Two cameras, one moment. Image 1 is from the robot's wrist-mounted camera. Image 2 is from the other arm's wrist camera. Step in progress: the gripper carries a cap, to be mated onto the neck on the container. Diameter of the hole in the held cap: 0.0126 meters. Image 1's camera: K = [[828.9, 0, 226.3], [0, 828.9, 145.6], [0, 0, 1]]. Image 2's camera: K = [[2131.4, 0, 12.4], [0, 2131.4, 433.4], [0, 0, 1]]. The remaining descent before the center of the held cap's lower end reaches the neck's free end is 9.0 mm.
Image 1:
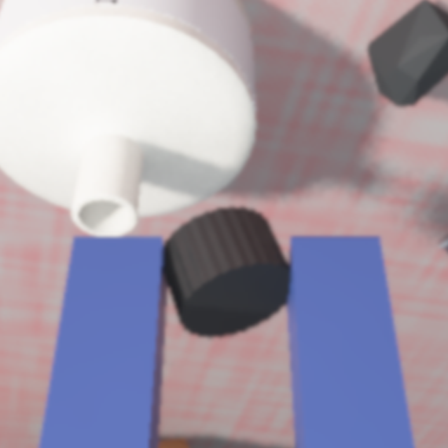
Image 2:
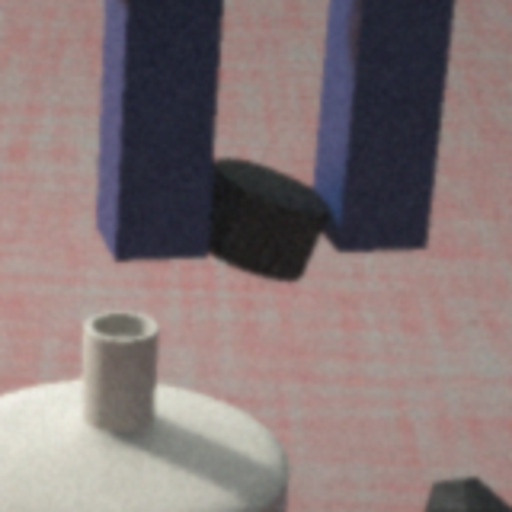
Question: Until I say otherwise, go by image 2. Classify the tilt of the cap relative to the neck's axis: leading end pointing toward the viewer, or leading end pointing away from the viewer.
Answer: toward
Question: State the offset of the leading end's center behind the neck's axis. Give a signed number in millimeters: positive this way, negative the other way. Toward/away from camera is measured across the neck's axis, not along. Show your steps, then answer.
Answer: Image 2: leading end at (244, 252), neck at (121, 325)
Image 1: leading end at (215, 245), neck at (104, 217)
Let g be the gap along the axis, d the offset away from image 2's camera, and s the offset to the right in image 2
s ≈ 17.2 mm
In image 2 it looks 11.5 mm out along the axis: 0.92 g + 0.4 d - 0.01 s = 11.5
In image 1 it looks 2.3 mm out along the axis: 0.78 g - 0.63 d + 0.04 s = 2.3
Solving: g = 9.0 mm, d = 8.5 mm
=> 8.5
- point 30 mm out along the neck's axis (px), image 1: (83, 379)
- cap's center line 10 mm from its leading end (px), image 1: (236, 296)
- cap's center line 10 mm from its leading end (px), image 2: (270, 191)
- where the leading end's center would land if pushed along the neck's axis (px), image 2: (240, 309)
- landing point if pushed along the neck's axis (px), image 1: (216, 201)
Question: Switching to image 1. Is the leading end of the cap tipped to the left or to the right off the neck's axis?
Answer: left
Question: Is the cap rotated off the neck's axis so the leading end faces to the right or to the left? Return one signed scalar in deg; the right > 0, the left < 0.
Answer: -19
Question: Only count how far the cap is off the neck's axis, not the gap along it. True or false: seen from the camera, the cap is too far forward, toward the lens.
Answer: True
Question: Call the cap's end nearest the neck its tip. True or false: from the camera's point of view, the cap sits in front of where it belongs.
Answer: True
